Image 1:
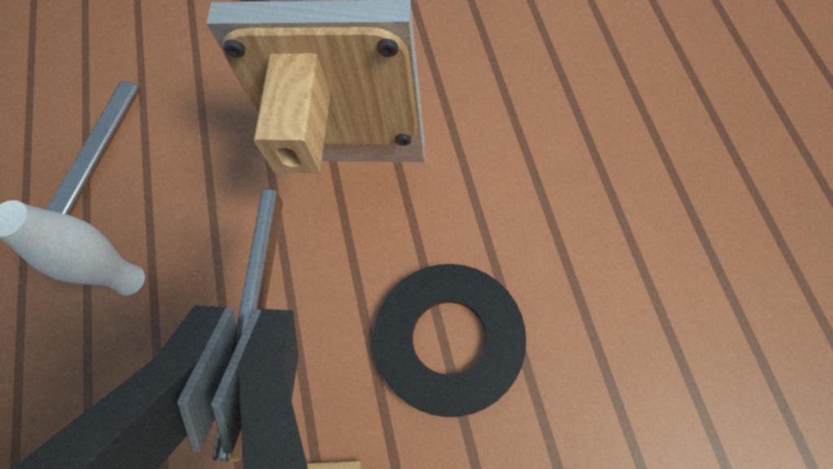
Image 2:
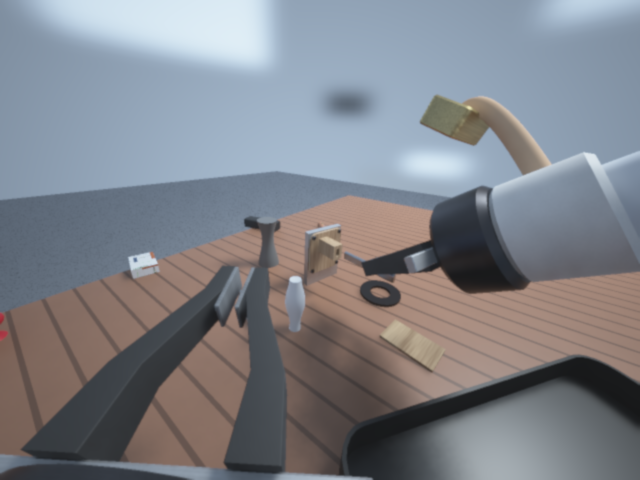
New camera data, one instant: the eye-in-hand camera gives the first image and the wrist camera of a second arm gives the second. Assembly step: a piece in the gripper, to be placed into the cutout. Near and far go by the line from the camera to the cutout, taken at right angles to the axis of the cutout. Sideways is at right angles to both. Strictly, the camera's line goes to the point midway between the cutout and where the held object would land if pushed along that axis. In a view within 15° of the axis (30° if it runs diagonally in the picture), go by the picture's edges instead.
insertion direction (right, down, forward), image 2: [-0.63, -0.33, 0.71]
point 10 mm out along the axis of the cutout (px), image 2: (343, 255)
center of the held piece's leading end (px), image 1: (272, 195)
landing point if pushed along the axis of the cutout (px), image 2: (337, 250)
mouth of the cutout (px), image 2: (337, 252)
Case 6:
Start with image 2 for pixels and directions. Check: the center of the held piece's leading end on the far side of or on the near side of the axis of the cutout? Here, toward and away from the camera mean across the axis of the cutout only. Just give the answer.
near side
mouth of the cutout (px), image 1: (288, 157)
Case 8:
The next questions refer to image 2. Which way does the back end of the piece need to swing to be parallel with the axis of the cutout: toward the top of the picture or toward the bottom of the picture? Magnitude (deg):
2° down
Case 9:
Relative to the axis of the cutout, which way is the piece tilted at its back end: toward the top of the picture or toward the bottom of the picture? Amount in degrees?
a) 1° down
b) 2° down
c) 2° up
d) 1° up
c
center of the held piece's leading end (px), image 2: (345, 254)
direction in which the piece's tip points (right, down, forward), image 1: [0.05, -0.92, 0.39]
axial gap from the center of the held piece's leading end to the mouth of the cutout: 14.0 mm
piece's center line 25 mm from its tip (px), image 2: (360, 262)
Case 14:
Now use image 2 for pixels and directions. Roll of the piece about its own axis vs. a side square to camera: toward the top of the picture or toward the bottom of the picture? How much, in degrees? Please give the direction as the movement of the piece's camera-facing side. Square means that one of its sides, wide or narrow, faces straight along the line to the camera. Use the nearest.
Can't tell exactly from this view: somewhere between 8° down and 56° down. I'd look again from closer, or from another side.
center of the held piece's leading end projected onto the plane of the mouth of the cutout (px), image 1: (279, 152)
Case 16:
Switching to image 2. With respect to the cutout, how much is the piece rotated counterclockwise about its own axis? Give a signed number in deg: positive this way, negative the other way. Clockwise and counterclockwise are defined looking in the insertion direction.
-4
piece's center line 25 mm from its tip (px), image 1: (257, 280)
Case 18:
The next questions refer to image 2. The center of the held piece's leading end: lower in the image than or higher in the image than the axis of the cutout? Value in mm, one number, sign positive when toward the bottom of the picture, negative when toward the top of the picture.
-1.6
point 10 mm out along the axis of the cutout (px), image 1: (283, 188)
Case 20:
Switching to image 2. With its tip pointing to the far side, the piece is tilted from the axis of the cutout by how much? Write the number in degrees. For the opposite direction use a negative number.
1
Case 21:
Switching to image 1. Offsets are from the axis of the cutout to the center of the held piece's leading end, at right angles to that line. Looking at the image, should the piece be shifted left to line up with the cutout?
No
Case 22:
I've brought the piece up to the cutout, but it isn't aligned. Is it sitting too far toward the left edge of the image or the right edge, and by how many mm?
The left edge, 2.7 mm
